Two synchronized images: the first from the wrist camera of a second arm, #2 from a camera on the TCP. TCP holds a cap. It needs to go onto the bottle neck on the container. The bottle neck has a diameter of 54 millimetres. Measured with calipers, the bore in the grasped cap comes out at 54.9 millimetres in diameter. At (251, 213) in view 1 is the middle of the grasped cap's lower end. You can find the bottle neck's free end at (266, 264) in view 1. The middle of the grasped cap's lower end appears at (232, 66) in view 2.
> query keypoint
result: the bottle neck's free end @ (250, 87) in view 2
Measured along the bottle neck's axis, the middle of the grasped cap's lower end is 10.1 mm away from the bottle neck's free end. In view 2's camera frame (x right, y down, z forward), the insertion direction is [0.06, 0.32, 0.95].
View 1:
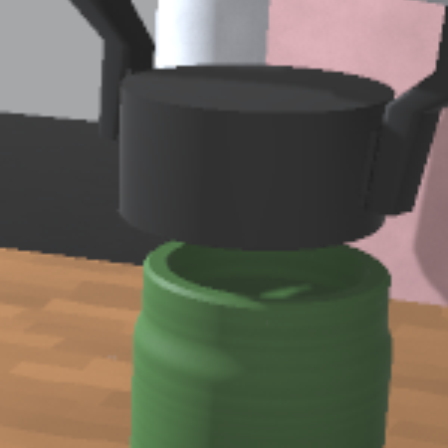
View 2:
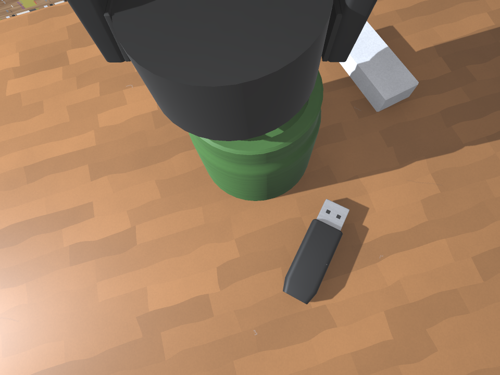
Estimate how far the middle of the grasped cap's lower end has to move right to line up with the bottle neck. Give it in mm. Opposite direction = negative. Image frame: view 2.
5.6
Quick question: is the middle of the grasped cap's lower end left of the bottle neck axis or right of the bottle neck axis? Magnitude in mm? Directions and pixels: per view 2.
left, 5.6 mm
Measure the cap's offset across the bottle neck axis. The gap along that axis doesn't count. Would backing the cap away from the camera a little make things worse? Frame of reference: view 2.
Yes
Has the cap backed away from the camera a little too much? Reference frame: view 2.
Yes
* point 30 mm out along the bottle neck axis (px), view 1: (274, 128)
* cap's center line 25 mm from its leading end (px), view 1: (256, 99)
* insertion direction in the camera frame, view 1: [-0.03, 0.95, 0.33]
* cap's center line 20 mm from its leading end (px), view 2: (224, 17)
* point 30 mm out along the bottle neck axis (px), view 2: (245, 22)
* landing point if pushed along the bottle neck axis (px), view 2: (235, 84)
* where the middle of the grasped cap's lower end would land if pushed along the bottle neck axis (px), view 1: (248, 257)
